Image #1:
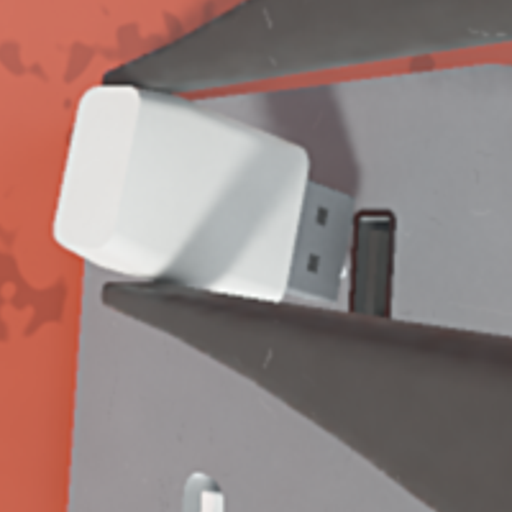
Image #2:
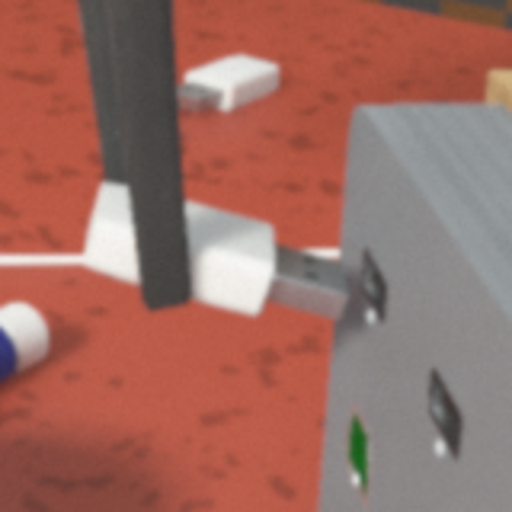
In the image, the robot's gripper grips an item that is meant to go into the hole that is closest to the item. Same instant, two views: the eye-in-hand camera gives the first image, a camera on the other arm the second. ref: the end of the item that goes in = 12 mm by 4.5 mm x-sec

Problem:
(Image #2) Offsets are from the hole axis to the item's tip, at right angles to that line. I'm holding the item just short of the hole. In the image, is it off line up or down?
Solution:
down
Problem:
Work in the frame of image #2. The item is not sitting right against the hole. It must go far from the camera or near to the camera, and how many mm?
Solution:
Near to the camera, by 3 mm.
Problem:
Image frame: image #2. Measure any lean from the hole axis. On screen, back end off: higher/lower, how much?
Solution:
Higher, 16.6°
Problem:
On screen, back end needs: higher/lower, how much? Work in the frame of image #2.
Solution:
Lower, 16.6°
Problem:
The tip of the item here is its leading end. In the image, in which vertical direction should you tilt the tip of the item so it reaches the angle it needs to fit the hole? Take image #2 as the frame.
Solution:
Up
